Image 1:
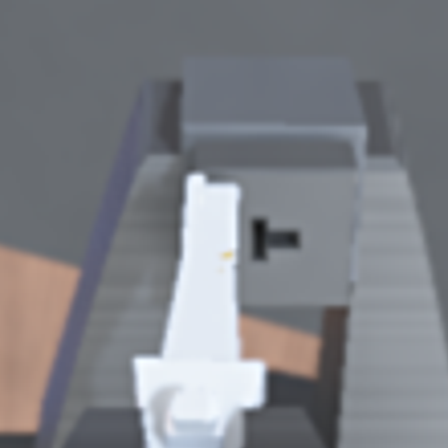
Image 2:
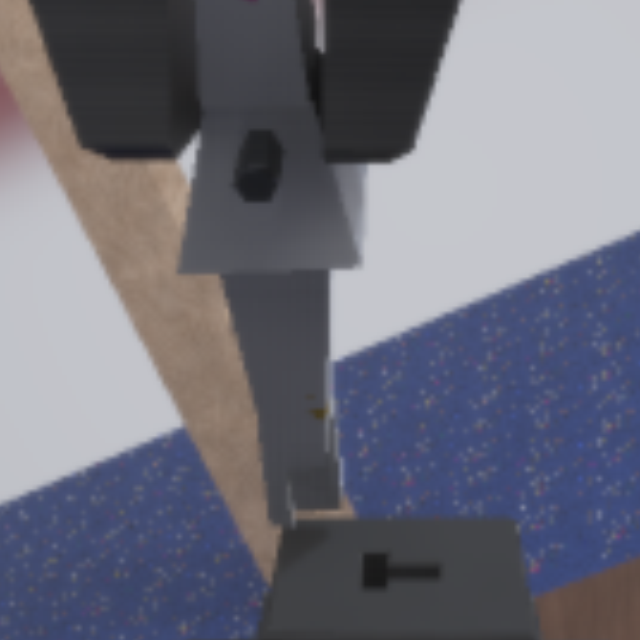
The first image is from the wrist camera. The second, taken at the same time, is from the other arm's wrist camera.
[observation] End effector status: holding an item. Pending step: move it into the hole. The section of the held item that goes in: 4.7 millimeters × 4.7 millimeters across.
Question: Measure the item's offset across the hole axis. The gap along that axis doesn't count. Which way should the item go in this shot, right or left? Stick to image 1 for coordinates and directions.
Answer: It should go right.

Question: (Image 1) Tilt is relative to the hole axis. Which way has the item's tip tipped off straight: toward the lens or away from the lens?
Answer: Toward the lens, by 19°.

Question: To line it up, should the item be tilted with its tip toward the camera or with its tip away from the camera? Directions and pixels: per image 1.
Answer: Tilt it 19° with its tip away from the camera.

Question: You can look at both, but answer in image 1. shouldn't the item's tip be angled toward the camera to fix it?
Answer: no

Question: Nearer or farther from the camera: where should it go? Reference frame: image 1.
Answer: farther

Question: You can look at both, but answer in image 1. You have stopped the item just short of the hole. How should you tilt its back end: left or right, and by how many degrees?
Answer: Right, 4°

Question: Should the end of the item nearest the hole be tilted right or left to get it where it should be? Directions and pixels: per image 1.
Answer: left
